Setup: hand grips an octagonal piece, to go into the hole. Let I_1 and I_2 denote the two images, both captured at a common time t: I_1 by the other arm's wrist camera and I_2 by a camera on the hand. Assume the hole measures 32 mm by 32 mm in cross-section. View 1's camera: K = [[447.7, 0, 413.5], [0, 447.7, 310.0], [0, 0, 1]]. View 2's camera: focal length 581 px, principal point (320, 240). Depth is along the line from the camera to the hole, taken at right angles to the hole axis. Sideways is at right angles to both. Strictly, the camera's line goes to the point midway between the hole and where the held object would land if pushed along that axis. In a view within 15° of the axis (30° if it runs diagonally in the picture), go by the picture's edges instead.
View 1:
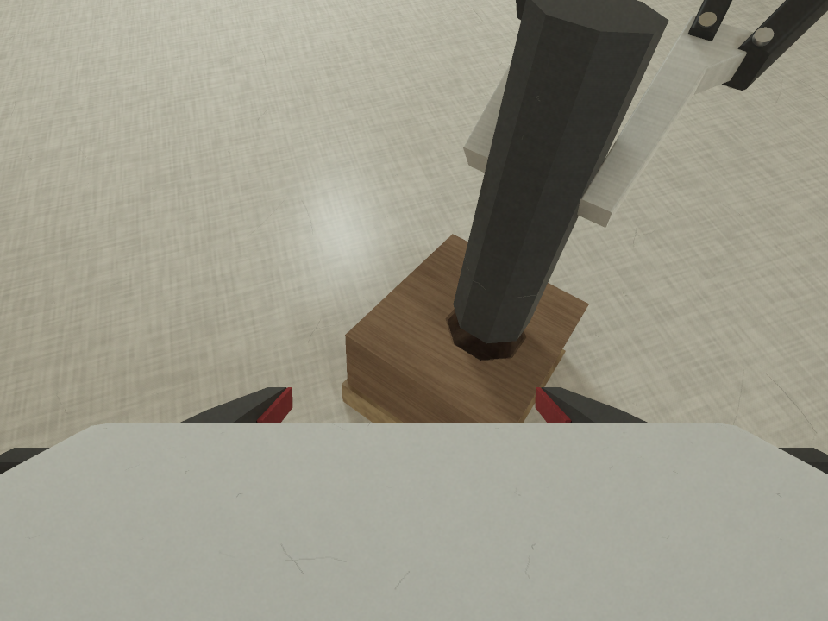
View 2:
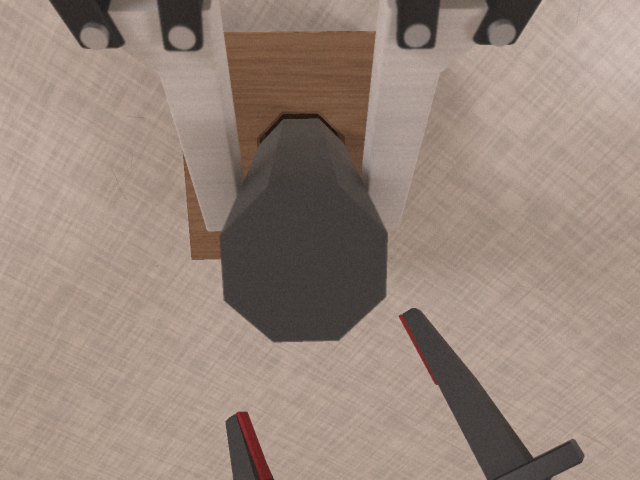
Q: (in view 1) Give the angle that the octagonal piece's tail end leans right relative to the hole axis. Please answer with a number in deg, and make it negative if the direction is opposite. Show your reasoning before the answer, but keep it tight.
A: Leading end at (491, 313)
50 mm back along its center line: (523, 220)
If it were straight, that would be at (523, 220)
The difference has a component of 0.3 px right
At about 2.96 px/mm, that's 0.3 / 2.96 = 0.1 mm
Its tail end leans asin(0.1 / 50) = 0° that way
Final answer: 0
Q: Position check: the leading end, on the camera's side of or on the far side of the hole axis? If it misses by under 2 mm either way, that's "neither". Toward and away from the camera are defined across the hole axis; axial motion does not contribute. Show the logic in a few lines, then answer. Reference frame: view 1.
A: Leading end at (491, 313), hole at (485, 327)
Gap along the axis ≈ 10.7 mm
Pushed straight in, it lands at (486, 328)
Its miss has a component of 0.3 px towards the camera
Scale that way ≈ 1.7 px/mm
Offset = 0.3 / 1.7 = 0.2 mm
Final answer: neither
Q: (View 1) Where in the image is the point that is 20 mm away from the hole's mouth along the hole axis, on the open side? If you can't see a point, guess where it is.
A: (495, 298)
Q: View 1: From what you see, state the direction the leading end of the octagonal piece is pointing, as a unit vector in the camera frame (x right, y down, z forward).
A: [-0.09, 0.64, 0.76]
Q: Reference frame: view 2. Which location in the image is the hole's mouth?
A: (301, 155)
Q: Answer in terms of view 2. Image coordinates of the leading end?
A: (302, 161)
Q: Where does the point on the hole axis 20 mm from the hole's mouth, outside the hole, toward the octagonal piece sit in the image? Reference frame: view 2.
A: (301, 165)
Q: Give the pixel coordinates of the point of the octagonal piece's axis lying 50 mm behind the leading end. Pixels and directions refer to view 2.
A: (302, 191)
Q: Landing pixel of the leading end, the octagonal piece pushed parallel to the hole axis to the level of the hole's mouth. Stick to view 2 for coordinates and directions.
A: (302, 156)
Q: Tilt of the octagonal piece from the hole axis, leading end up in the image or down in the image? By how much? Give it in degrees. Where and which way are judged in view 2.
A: 0°
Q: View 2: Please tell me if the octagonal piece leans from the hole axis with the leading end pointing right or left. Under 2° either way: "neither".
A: neither
